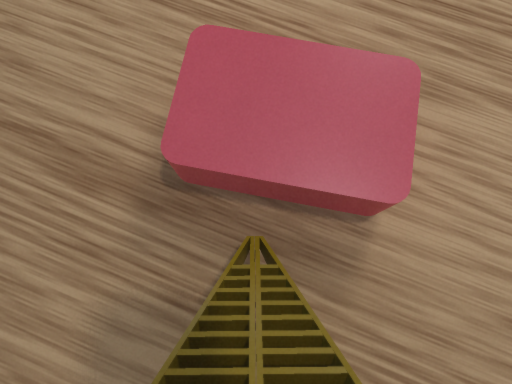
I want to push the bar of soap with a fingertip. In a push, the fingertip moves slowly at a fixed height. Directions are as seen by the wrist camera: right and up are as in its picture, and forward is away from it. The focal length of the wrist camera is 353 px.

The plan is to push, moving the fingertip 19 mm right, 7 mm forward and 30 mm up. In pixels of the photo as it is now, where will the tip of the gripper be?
[304, 161]

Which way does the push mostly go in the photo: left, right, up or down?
up

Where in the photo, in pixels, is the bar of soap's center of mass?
[290, 123]

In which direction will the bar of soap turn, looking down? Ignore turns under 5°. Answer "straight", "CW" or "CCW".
CCW
